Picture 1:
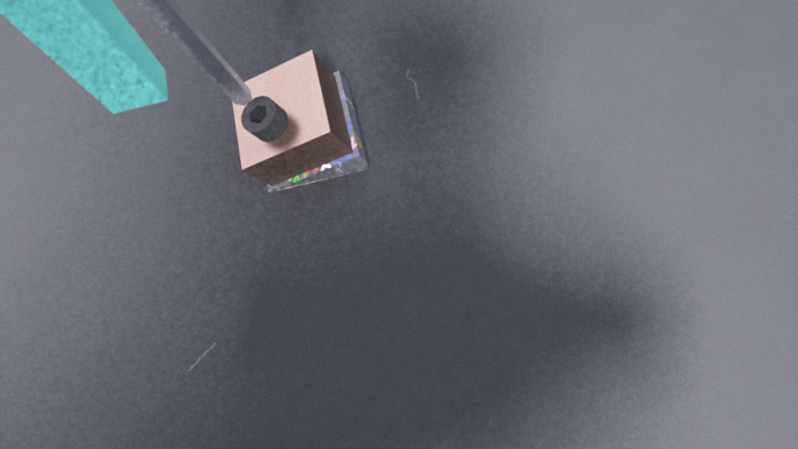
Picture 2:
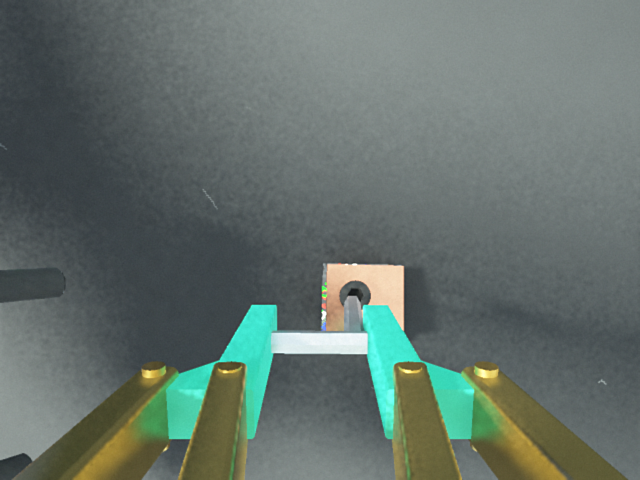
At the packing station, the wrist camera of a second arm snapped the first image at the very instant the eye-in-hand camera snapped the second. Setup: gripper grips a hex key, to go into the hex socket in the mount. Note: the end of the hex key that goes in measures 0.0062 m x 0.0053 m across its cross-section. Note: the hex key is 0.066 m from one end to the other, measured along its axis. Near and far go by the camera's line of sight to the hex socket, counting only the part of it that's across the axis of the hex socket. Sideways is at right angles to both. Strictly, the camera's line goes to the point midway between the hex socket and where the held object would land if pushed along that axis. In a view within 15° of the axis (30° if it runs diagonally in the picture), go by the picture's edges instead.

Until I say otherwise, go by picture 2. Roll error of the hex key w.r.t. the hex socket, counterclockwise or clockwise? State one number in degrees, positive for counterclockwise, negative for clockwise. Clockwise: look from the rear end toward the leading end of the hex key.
1

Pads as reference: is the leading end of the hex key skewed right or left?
right

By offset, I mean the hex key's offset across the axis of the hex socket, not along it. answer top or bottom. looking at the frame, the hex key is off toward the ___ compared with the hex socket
bottom

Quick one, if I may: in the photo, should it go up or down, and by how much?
Up, 2.9 mm

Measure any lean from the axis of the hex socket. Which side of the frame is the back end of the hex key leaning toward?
Left

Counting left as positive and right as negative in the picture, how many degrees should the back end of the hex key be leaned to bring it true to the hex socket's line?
-3°

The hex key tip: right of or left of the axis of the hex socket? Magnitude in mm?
left, 2.1 mm

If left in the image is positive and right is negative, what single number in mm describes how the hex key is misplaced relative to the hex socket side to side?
+2.1 mm

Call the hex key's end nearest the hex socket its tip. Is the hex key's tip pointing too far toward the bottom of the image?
No

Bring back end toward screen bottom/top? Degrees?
Toward screen top, 10°
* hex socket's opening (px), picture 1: (257, 113)
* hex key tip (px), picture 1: (243, 97)
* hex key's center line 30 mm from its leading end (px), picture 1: (184, 32)
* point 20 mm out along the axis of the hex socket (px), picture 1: (214, 81)
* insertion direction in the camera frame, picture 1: [0.33, 0.27, 0.90]
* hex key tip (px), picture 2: (352, 302)
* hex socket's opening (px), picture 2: (355, 295)
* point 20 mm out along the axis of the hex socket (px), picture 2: (359, 294)
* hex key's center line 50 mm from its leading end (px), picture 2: (354, 331)
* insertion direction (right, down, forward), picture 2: [0.00, 0.13, 0.99]
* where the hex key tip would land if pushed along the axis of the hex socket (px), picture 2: (350, 302)
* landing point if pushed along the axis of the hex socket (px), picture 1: (266, 115)
